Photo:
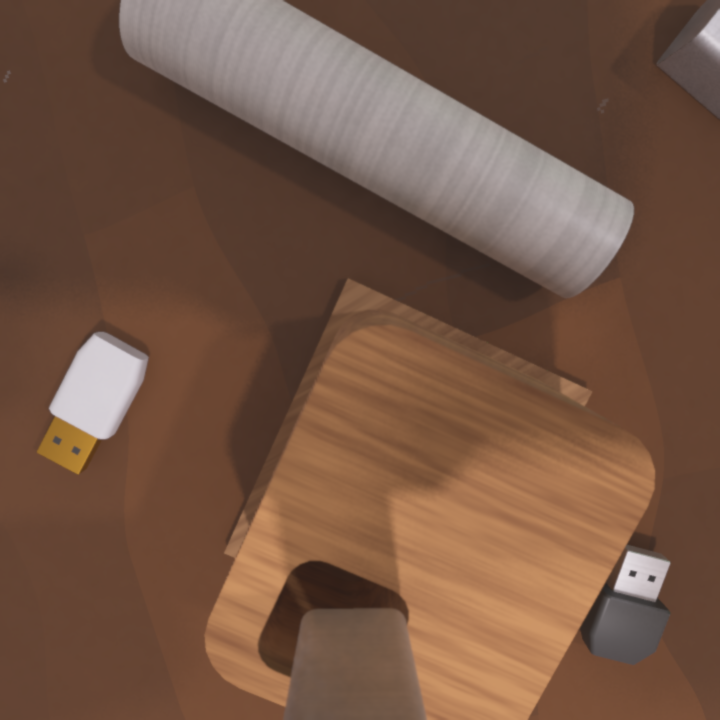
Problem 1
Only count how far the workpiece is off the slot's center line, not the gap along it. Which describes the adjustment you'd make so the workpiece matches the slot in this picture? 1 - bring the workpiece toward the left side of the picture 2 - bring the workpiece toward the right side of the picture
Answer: 1

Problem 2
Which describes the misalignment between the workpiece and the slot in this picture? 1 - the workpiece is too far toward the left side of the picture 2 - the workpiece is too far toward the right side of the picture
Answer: 2

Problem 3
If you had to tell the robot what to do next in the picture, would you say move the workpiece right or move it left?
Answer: I'd say move it left.

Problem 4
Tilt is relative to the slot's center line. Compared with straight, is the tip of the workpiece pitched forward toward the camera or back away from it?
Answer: The tip is pitched back away from the camera.

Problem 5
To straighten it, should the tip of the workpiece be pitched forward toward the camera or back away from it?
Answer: The tip should be pitched forward toward the camera.

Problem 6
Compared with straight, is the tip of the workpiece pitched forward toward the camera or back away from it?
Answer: The tip is pitched back away from the camera.

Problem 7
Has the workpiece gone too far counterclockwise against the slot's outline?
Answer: Yes
